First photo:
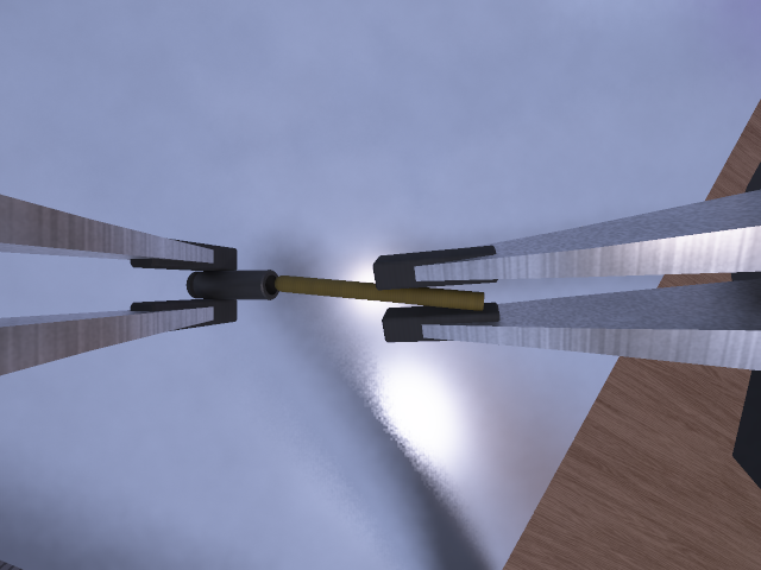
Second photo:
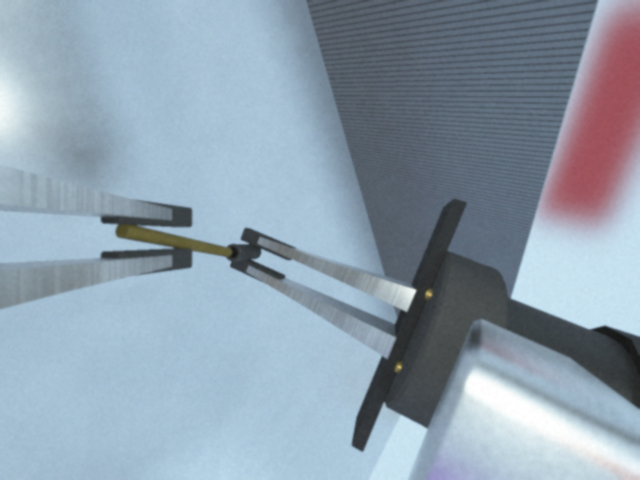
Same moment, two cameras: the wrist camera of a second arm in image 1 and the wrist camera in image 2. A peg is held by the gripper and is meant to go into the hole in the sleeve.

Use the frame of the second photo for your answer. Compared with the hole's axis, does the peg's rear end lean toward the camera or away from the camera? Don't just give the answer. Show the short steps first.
Tip at [229, 252]
50 mm back along its center line: [140, 234]
If it were straight, that would be at [153, 255]
The difference has a component of 14.2 px away from the camera
At about 2.89 px/mm, that's 14.2 / 2.89 = 4.9 mm
Its rear end leans asin(4.9 / 50) = 6° that way, so its tip points toward the camera
Final answer: Away
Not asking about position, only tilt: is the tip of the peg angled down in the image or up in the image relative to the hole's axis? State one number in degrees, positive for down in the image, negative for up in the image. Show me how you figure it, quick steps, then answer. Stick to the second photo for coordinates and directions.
Tip at [229, 252]
50 mm back along its center line: [140, 234]
If it were straight, that would be at [153, 255]
The difference has a component of 22.0 px up in the image
At about 3.25 px/mm, that's 22.0 / 3.25 = 6.8 mm
Its rear end leans asin(6.8 / 50) = 8° that way, so its tip points down in the image
Final answer: 8
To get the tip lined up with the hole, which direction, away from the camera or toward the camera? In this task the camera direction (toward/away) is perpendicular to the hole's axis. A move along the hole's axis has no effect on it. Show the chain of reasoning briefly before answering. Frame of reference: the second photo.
The second photo: tip at [229, 252], hole at [232, 252]
The first photo: tip at [275, 283], hole at [271, 284]
Let g be the gap along the axis, d the offset away from the second photo's camera, and s the offset downward in the second photo
s ≈ 0.0 mm
In the second photo it looks 1.4 mm out along the axis: 0.44 g + 0.9 d = 1.4
In the first photo it looks 1.0 mm out along the axis: 0.79 g + 0.55 d - 0.25 s = 1.0
Solving: g = 0.3 mm, d = 1.4 mm
Final answer: Toward
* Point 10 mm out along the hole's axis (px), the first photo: [302, 284]
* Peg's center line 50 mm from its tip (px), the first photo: [456, 299]
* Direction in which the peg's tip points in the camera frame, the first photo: [-0.97, -0.08, 0.21]
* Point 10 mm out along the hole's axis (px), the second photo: [222, 253]
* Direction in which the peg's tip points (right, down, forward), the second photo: [0.26, 0.16, 0.95]
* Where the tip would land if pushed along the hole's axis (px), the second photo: [229, 252]
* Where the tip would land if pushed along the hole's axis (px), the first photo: [275, 283]
